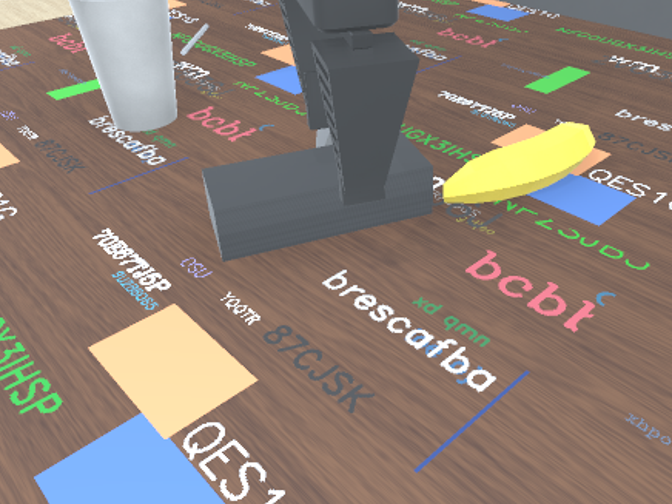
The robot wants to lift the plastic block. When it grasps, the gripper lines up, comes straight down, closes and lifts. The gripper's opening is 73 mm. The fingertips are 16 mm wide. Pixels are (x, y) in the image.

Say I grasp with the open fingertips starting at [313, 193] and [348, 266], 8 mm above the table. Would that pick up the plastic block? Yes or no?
No
